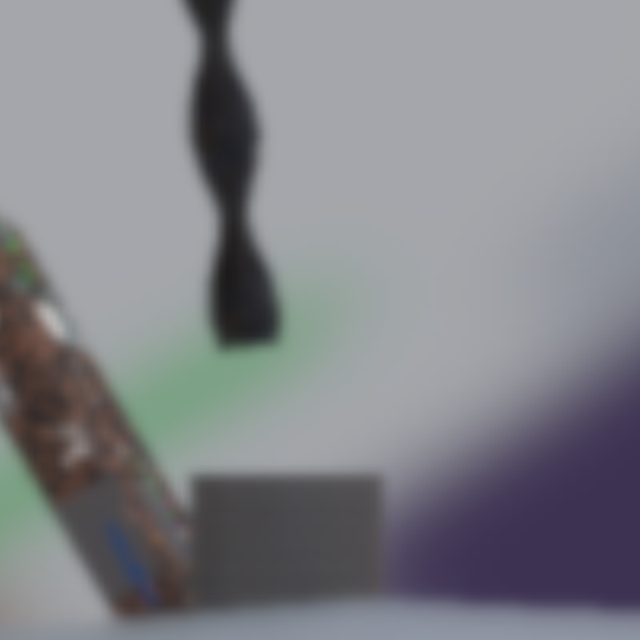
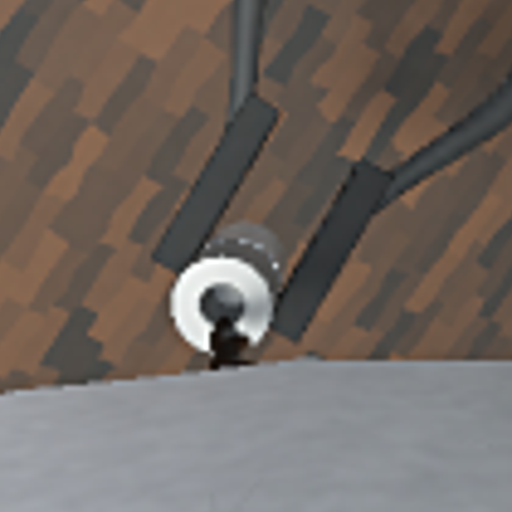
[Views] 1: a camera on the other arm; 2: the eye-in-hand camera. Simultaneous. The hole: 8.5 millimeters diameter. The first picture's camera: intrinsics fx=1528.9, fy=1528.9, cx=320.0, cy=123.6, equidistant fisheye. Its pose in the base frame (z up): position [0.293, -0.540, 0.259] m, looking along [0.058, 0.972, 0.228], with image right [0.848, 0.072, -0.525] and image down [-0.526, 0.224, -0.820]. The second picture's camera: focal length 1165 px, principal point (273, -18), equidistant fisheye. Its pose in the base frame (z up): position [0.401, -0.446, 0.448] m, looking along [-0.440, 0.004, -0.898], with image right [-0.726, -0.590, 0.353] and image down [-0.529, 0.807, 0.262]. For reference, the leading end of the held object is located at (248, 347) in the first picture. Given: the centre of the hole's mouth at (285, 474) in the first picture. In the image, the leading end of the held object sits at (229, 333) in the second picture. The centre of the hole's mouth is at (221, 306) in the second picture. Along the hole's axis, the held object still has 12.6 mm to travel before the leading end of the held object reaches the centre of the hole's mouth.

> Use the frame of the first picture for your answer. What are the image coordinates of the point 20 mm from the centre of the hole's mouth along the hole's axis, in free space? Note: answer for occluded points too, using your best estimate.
(284, 273)

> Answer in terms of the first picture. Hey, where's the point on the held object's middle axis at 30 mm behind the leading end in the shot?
(216, 52)

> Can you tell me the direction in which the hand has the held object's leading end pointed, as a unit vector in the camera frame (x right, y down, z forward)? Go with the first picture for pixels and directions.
[0.11, 0.98, -0.15]

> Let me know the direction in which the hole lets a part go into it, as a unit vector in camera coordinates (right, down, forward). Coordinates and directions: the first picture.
[0.01, 0.97, -0.22]

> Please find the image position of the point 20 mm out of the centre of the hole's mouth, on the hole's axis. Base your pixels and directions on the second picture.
(208, 331)

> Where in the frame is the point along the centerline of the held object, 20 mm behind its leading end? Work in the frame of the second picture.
(231, 361)

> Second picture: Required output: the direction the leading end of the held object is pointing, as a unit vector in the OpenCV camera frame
[-0.06, 0.06, 1.00]

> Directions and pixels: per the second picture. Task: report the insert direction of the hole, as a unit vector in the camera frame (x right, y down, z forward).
[0.08, 0.05, 1.00]

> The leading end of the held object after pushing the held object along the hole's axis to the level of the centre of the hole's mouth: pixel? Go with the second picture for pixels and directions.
(236, 317)

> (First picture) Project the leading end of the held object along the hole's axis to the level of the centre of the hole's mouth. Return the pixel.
(248, 474)

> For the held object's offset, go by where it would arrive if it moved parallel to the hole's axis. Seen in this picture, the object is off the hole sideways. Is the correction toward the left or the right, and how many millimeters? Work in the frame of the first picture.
Toward the right, 4 mm

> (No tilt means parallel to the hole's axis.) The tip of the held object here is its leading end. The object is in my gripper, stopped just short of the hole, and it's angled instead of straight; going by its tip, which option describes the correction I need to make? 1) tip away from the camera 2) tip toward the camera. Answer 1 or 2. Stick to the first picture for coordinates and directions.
2

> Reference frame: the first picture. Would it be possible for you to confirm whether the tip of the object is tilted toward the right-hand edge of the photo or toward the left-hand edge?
It is tilted toward the right-hand edge.

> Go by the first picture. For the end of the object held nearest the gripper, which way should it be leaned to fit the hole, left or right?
right

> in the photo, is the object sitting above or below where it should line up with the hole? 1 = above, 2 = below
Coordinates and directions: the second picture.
2

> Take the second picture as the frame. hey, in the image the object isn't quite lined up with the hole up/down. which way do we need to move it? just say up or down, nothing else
up
